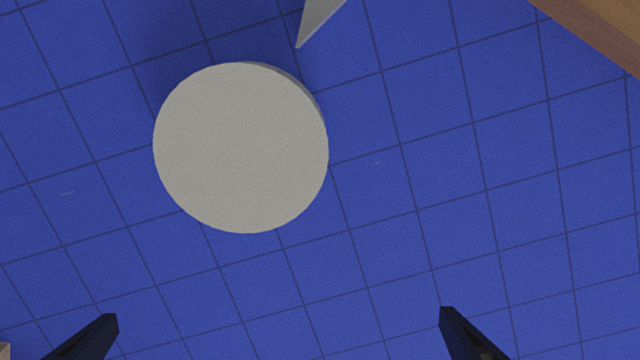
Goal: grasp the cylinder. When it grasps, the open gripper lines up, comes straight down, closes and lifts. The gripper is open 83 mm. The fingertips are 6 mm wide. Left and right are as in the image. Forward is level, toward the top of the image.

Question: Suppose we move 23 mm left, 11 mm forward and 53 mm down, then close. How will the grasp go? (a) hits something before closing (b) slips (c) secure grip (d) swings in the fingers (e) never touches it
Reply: b

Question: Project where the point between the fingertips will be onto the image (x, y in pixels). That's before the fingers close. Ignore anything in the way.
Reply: (226, 205)

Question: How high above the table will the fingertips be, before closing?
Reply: 16 mm
